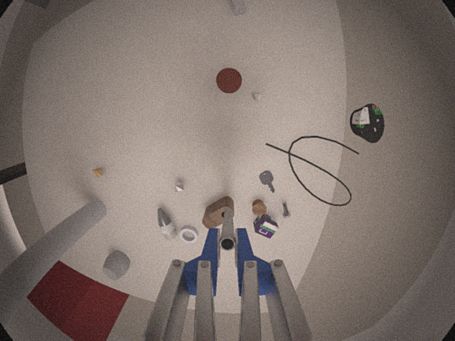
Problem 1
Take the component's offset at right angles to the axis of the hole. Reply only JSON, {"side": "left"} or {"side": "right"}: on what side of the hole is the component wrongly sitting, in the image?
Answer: {"side": "right"}

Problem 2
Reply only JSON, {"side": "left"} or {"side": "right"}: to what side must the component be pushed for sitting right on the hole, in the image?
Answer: {"side": "left"}

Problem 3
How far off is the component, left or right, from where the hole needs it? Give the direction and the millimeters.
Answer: 4.8 mm right

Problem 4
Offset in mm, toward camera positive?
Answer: 14.9 mm

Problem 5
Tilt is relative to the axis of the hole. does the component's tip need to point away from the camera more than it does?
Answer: no
